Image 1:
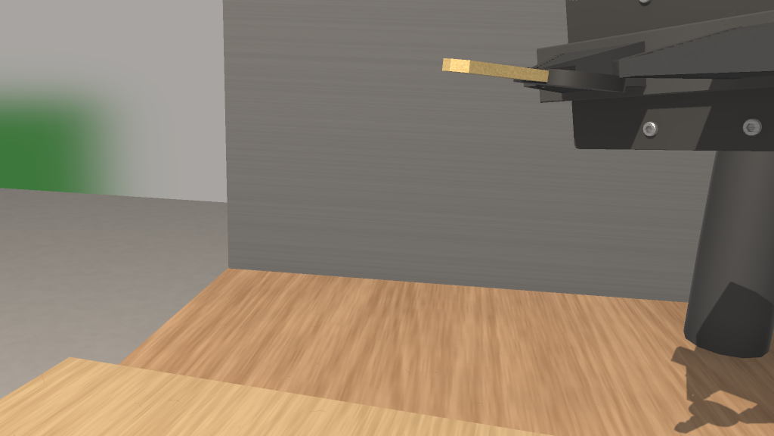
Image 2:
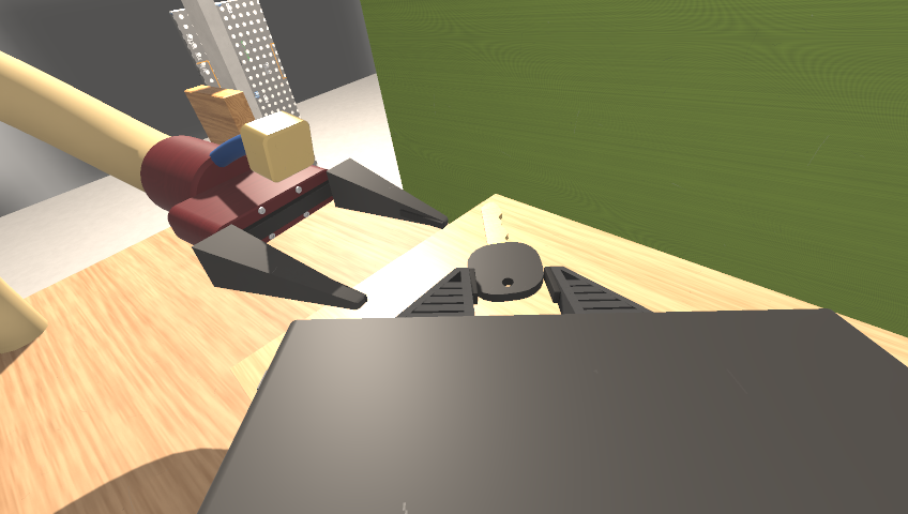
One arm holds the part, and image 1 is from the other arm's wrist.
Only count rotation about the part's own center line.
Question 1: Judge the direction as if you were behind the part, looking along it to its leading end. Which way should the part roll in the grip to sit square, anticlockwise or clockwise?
clockwise
